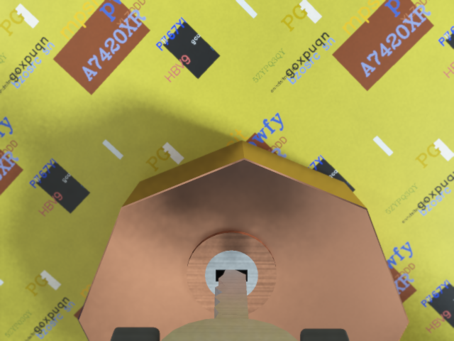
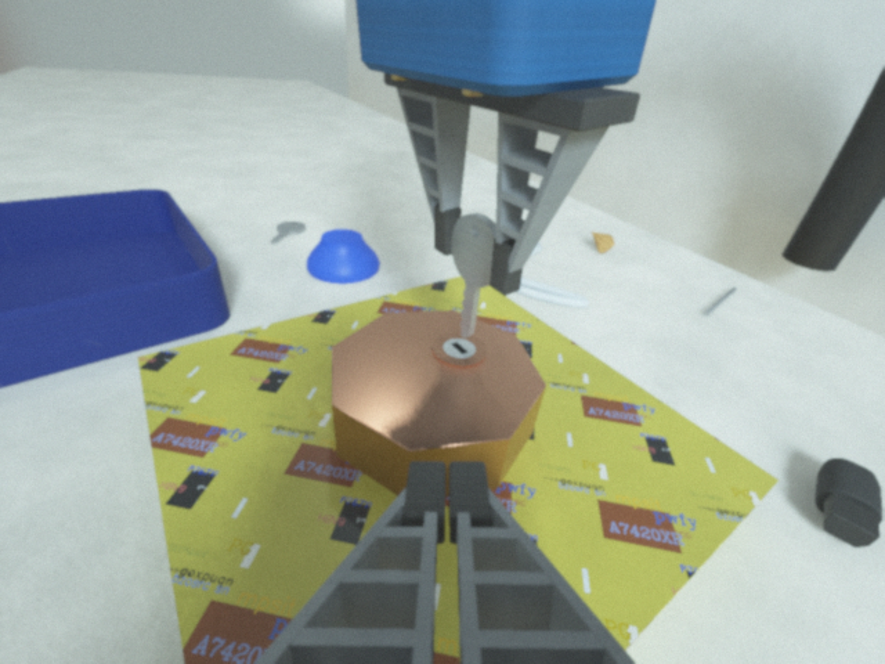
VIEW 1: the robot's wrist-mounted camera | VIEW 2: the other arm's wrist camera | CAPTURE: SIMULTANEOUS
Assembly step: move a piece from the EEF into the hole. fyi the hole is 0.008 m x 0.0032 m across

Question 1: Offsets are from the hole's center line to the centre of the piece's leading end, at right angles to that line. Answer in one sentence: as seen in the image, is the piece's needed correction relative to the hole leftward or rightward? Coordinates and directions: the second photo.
Its needed correction is leftward.
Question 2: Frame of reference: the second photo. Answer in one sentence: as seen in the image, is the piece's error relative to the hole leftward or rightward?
Its error is rightward.
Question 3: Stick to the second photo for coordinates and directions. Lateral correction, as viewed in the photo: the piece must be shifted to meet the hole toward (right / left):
Left
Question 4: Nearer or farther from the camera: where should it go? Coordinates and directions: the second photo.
nearer
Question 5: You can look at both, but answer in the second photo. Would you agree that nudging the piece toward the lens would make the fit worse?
No
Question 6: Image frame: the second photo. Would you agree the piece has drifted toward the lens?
No
